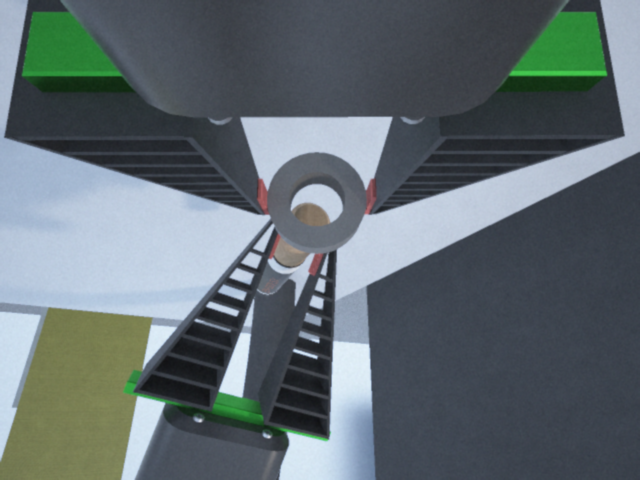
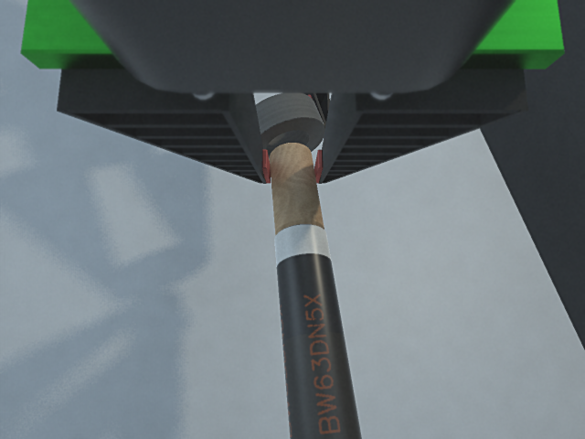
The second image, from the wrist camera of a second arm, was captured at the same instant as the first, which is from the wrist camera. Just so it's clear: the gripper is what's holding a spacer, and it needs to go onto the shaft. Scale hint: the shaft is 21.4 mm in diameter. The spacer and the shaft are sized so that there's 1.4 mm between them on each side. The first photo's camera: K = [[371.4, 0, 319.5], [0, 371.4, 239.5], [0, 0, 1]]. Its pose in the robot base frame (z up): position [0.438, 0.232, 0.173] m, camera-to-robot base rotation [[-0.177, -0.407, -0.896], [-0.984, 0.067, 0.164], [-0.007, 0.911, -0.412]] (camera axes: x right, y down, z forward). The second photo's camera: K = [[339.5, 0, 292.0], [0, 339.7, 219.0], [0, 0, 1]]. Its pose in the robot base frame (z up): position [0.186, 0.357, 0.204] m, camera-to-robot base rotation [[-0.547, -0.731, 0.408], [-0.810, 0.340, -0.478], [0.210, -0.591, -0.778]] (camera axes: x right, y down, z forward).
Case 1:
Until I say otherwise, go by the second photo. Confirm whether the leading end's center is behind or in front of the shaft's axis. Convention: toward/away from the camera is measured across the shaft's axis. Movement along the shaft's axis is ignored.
Behind
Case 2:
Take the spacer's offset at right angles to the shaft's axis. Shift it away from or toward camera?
Toward
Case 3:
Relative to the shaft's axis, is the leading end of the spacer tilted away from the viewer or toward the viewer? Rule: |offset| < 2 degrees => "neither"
Away
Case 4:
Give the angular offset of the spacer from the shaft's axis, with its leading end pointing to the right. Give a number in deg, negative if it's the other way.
+13
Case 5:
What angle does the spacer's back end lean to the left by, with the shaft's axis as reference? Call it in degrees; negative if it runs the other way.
+13
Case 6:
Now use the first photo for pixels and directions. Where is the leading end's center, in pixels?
x=316, y=208
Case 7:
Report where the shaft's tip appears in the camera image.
x=311, y=220
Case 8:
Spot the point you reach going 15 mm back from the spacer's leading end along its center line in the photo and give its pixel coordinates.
x=316, y=199
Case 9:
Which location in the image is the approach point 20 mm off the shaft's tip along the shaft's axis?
x=323, y=203
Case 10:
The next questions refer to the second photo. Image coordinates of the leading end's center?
x=287, y=144
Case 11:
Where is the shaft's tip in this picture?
x=290, y=155
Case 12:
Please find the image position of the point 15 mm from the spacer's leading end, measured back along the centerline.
x=278, y=121
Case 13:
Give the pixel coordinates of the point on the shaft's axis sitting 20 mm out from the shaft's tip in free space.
x=286, y=127
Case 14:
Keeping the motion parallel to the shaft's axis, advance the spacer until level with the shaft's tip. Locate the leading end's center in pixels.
x=289, y=158
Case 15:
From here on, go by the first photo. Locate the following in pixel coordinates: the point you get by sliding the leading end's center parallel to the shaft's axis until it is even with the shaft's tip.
x=311, y=216
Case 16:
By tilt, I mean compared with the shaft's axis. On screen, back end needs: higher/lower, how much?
Higher, 9°
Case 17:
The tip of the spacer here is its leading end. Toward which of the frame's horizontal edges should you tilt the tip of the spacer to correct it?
Toward the bottom edge
